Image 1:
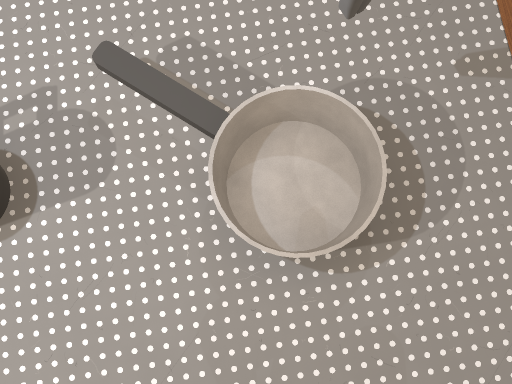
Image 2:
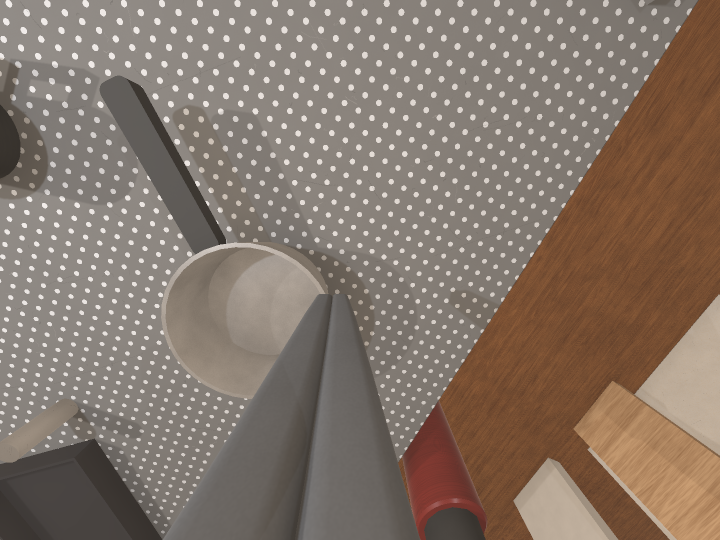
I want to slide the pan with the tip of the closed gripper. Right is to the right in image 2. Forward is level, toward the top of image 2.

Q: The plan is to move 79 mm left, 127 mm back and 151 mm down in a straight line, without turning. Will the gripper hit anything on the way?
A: Yes.
